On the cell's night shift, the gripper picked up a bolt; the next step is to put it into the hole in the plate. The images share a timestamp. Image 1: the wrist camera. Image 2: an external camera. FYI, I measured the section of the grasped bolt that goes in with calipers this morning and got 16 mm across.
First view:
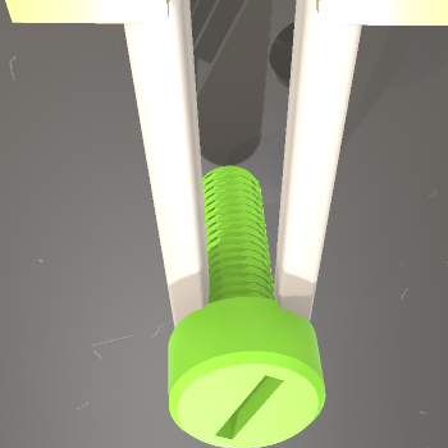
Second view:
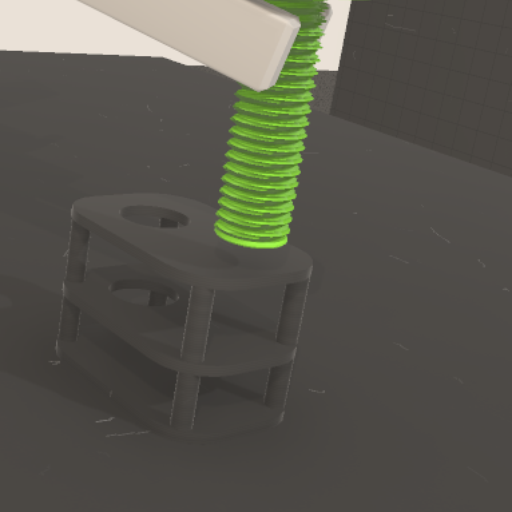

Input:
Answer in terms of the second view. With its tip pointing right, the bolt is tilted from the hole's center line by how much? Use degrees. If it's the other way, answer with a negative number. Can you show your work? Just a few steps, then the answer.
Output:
Tip at (250, 236)
30 mm back along its center line: (273, 97)
If it were straight, that would be at (274, 97)
The difference has a component of 1.3 px left
At about 5.0 px/mm, that's 1.3 / 5.0 = 0.3 mm
Its back end leans asin(0.3 / 30) = 1° that way, so its tip points right
Answer: 1

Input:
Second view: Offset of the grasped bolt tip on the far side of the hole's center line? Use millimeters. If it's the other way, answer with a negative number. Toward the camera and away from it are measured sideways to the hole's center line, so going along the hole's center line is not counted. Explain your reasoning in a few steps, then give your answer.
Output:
The second view: tip at (250, 236), hole at (154, 216)
The first view: tip at (228, 190), hole at (308, 55)
Let g be the gap along the axis, d the offset away from the second view's camera, and s the offset to the right in the second view
s ≈ 22.0 mm
In the second view it looks -1.4 mm out along the axis: 0.96 g + 0.28 d - 0.01 s = -1.4
In the first view it looks -27.0 mm across the axis (right is positive): 1.0 d + 0.06 s = -27.0
Solving: g = 7.0 mm, d = -28.3 mm
Answer: -28.3
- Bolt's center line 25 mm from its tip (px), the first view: (234, 260)
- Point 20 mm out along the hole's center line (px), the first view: (321, 106)
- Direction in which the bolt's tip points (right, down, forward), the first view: [-0.07, -0.77, 0.63]
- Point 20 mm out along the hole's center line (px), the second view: (166, 136)
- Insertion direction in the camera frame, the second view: [-0.11, 0.95, 0.30]
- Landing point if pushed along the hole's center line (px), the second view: (244, 268)
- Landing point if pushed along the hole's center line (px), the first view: (226, 172)

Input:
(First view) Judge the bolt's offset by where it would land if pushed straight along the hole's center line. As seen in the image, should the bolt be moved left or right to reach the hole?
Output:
Right

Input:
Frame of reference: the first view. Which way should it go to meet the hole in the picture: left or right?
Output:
Right

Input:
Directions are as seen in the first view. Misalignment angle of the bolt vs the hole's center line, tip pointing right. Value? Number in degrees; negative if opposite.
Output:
1

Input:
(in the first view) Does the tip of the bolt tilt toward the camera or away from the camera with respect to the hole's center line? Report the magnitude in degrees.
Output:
0°

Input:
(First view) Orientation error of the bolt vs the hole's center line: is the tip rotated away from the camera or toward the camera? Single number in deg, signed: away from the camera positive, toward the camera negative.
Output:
0
